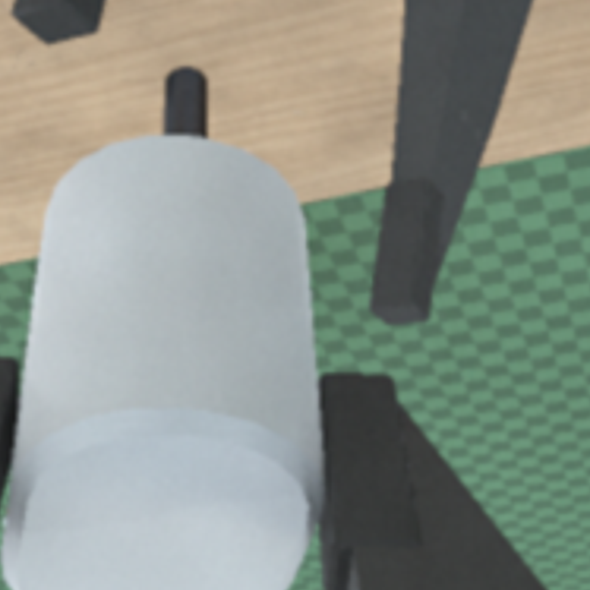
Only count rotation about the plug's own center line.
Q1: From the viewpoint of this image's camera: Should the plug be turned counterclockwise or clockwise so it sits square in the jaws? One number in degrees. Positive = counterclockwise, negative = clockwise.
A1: +9

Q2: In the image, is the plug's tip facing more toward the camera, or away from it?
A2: away
